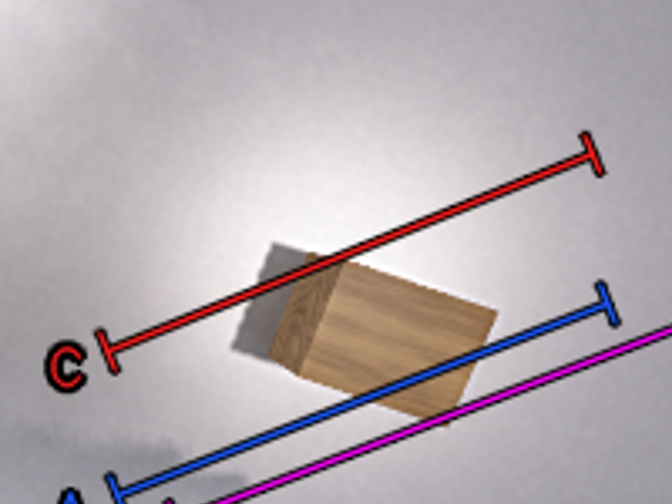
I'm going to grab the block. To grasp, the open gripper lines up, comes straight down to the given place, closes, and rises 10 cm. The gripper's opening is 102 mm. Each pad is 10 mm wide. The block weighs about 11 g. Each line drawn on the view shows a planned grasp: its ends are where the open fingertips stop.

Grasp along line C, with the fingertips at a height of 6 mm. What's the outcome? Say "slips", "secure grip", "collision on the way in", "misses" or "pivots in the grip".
slips
